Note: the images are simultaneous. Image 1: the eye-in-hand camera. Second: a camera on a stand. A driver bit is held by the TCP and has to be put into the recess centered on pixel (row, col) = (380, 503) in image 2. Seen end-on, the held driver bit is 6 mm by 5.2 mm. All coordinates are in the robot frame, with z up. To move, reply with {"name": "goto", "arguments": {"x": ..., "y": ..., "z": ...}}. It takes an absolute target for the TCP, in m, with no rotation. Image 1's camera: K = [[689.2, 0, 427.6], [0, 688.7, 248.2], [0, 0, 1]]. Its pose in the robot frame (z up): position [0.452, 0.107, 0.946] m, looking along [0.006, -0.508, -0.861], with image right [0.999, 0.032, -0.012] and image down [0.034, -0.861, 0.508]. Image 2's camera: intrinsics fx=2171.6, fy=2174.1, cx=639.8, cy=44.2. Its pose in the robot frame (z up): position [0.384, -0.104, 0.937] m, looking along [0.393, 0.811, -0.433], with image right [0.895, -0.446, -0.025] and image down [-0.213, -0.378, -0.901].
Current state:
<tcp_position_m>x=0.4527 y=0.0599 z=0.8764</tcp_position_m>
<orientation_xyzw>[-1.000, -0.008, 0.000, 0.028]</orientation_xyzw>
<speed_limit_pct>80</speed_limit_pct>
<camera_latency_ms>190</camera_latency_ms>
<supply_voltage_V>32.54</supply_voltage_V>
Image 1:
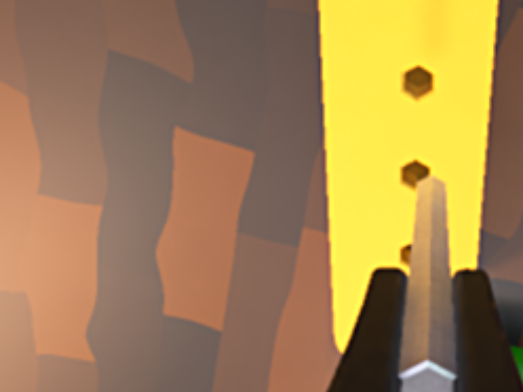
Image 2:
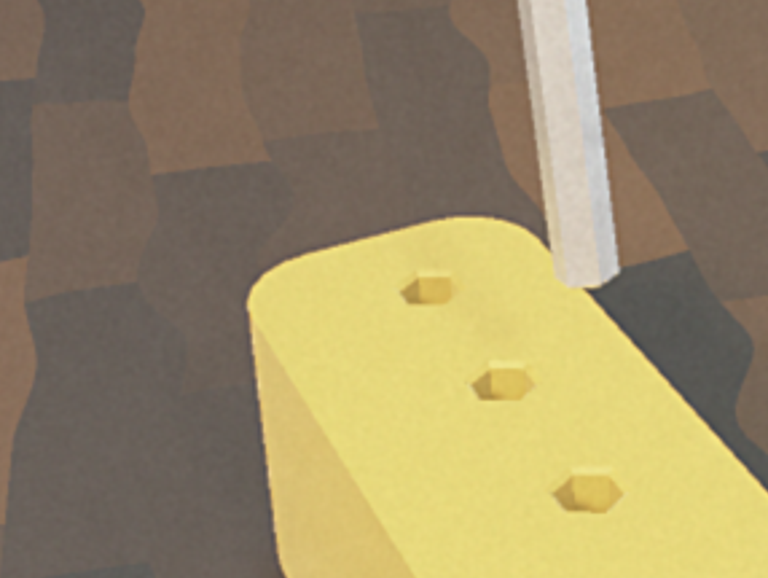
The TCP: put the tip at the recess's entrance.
{"name": "goto", "arguments": {"x": 0.4494, "y": 0.0742, "z": 0.8576}}
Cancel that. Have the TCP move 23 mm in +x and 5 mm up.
{"name": "goto", "arguments": {"x": 0.4757, "y": 0.0599, "z": 0.8814}}
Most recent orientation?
[-1.000, -0.008, 0.000, 0.028]
